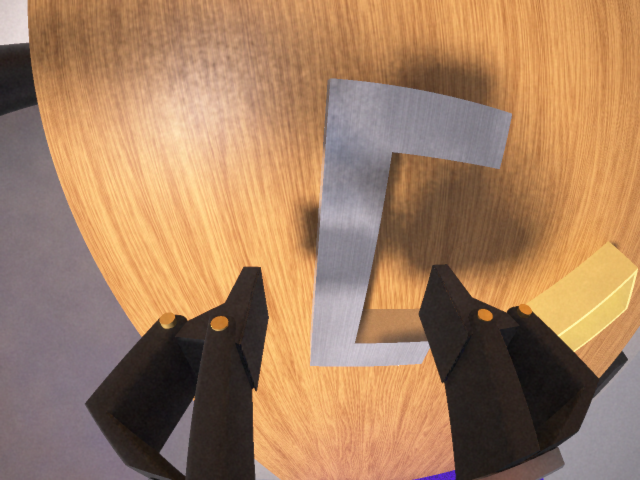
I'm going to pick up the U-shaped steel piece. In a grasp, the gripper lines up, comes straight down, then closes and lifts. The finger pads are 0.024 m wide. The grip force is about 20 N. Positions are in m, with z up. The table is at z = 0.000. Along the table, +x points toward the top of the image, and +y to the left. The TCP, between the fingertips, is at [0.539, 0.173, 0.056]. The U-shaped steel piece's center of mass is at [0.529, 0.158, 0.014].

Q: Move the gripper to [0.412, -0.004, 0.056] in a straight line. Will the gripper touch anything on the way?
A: No
